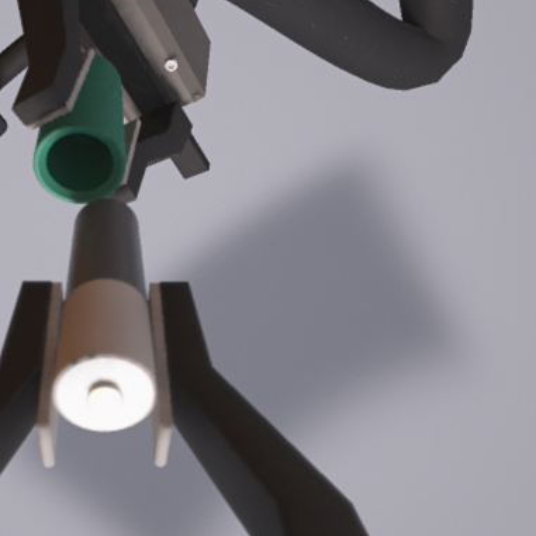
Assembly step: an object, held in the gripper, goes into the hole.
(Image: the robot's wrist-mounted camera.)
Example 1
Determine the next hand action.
Swing the object's tail end 12° away from the camera, pivoting on its tip. Move the object 8.1 mm left and 14.3 mm toward the camera. Then slide it straight in.
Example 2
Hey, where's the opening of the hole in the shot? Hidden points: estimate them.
[79, 167]
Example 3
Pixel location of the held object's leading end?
[106, 227]
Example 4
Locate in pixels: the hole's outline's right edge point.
[113, 168]
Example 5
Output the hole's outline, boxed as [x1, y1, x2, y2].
[45, 136, 113, 195]
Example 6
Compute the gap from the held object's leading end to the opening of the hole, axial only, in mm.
8.2 mm
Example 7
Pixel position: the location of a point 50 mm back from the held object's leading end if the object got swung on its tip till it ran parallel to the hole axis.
[106, 375]
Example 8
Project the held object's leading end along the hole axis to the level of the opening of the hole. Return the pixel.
[106, 210]
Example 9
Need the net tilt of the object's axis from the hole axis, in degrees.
12°
